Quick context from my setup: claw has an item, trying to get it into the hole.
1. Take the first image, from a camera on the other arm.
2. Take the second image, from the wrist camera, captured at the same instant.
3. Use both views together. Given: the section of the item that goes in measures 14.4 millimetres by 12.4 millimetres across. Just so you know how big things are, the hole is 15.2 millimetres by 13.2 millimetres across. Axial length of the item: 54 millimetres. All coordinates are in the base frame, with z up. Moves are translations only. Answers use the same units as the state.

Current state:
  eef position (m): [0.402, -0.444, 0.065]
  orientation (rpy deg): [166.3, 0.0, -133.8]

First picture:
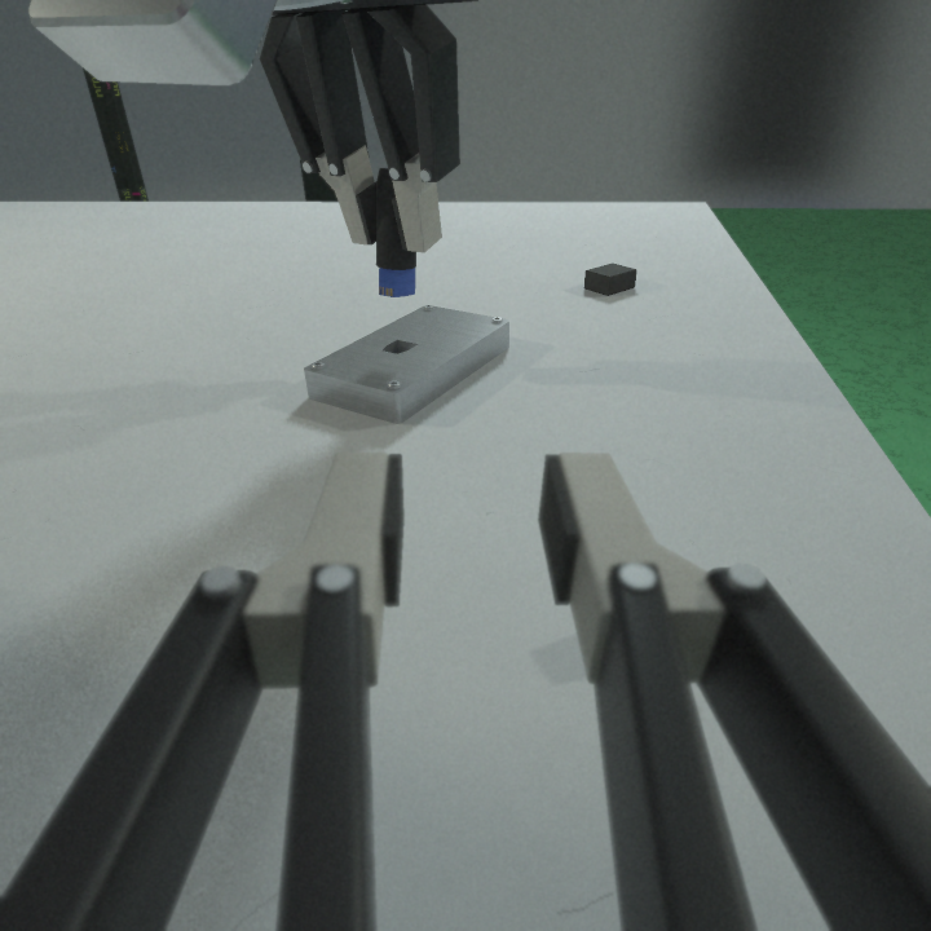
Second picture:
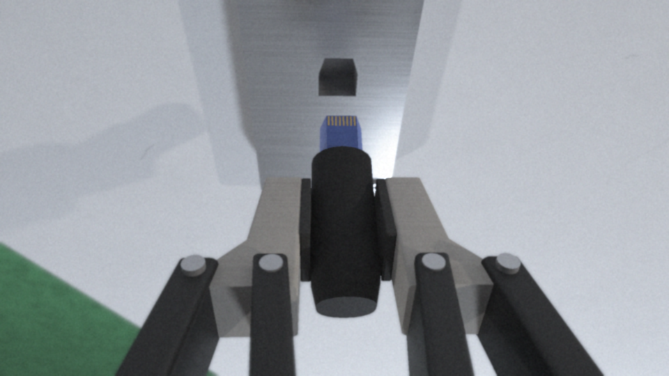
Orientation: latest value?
[166.3, 0.0, -133.8]

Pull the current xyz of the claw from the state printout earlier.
[0.402, -0.444, 0.065]
